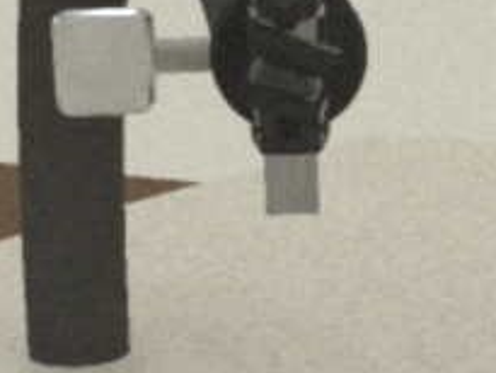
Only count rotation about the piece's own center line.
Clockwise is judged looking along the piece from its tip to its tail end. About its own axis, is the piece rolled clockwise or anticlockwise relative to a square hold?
Clockwise

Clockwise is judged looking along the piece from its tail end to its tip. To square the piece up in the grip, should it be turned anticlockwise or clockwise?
Clockwise

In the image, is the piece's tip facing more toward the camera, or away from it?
Toward

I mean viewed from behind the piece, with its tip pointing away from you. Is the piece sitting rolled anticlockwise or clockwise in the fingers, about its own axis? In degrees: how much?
Anticlockwise, 19°
